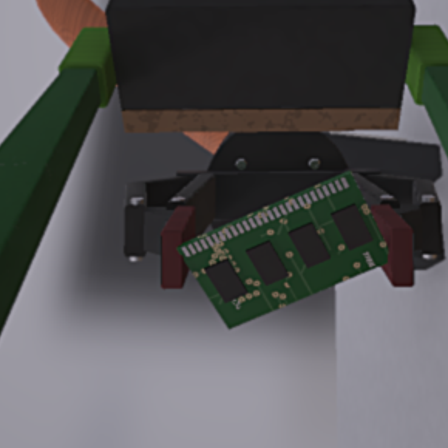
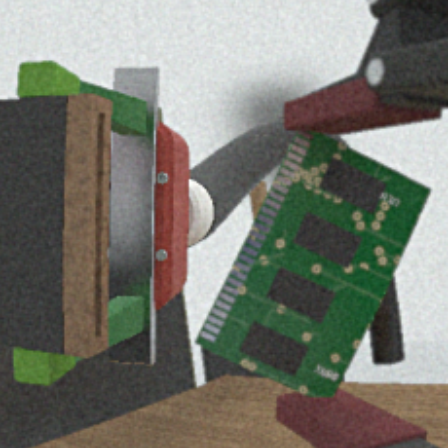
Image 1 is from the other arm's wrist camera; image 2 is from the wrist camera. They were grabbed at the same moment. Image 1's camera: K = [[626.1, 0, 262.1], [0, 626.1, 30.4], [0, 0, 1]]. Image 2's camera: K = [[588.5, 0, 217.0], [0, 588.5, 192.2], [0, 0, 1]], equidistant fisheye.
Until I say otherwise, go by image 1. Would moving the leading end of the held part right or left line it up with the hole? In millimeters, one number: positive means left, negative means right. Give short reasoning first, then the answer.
Leading end at [262, 209], hole at [261, 115]
Gap along the axis ≈ 40.4 mm
Pushed straight in, it lands at [261, 103]
Its miss has a component of 0.4 px right
Scale that way ≈ 3.88 px/mm
Offset = 0.4 / 3.88 = 0.1 mm
So: 0.1
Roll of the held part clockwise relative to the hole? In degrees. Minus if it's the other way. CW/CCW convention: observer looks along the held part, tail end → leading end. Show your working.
Across its leading end, its midline runs from [179, 246] to [348, 172]
Matched to the hole, that would run from [180, 239] to [349, 178]
So it's rolled about 6° clockwise
So: 6
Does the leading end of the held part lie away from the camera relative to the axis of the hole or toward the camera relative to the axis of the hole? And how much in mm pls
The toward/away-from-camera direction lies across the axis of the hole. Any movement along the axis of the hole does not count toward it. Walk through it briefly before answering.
Image 1: leading end at [262, 209], hole at [261, 115]
Image 2: leading end at [248, 233], hole at [98, 226]
Let g be the gap along the axis, d the offset away from image 1's camera, and s the offset to the right in image 1
s ≈ 0.1 mm
In image 1 it looks 27.6 mm out along the axis: 0.76 g - 0.65 d = 27.6
In image 2 it looks 34.2 mm out along the axis: 0.9 g - 0.44 d + 0.02 s = 34.2
Solving: g = 40.2 mm, d = 4.6 mm
So: 4.6 mm away
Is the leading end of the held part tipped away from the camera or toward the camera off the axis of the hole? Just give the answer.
Away
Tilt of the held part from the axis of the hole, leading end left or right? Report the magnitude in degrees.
25° left
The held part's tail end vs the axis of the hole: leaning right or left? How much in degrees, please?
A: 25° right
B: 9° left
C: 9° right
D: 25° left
A
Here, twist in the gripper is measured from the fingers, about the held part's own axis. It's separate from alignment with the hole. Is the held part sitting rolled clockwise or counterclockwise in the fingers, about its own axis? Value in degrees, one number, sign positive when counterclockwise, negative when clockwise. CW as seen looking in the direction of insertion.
-4
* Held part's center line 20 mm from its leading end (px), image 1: [290, 258]
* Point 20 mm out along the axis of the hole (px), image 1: [261, 171]
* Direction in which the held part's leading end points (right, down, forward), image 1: [-0.42, -0.84, -0.33]
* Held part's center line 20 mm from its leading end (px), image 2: [325, 270]
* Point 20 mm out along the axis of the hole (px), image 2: [171, 229]
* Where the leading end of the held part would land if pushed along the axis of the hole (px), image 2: [90, 227]
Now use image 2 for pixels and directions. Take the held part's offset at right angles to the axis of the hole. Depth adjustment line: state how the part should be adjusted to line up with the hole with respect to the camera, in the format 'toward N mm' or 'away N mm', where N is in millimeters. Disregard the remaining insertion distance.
away 4.6 mm
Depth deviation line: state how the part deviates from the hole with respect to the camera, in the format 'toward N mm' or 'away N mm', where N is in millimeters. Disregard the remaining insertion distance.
toward 4.6 mm
